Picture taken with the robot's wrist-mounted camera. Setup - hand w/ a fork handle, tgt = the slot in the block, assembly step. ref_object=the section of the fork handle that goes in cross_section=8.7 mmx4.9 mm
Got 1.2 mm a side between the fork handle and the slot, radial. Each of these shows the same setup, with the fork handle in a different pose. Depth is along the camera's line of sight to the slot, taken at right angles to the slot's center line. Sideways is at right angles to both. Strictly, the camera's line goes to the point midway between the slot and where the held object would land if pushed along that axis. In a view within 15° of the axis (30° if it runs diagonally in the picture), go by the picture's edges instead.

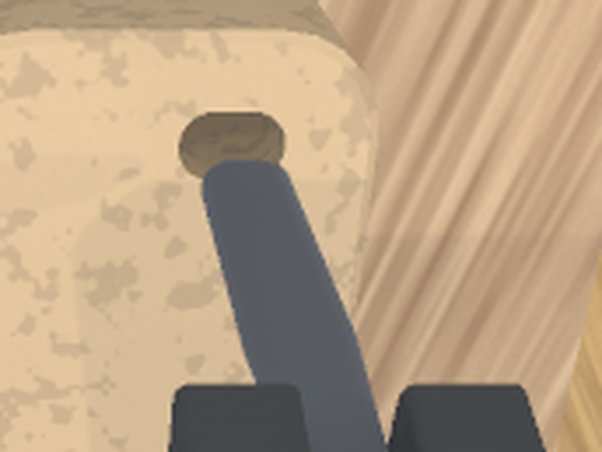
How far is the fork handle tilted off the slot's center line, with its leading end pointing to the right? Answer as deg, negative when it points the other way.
0
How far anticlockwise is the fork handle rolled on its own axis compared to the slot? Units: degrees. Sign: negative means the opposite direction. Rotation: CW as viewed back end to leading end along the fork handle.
0
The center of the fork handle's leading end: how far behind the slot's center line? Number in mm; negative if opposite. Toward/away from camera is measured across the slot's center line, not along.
0.0
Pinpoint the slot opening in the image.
[232, 146]

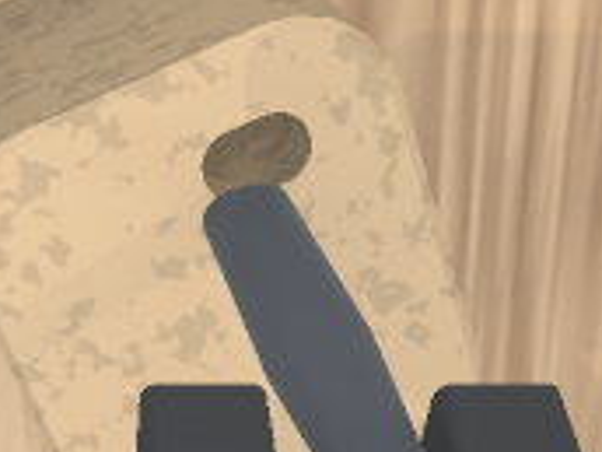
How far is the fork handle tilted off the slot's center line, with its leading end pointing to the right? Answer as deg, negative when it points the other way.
0
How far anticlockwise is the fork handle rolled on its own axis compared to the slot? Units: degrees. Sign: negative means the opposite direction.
-5
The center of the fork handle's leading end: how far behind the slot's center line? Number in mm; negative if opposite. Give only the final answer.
3.0
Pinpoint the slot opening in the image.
[256, 157]

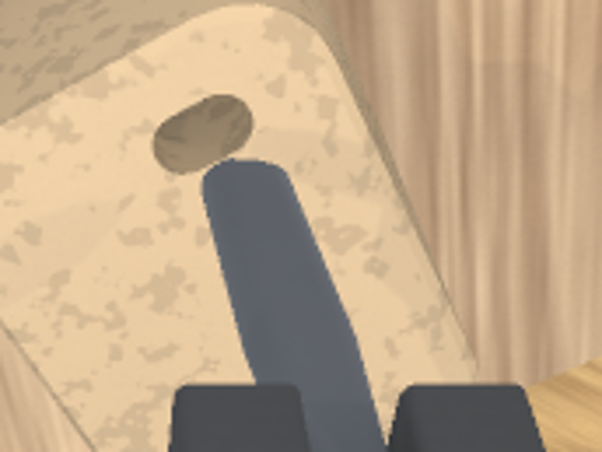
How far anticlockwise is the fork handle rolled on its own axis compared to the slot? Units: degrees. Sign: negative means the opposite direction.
-33
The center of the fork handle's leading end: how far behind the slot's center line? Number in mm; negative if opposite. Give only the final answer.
-1.4
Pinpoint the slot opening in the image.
[202, 135]
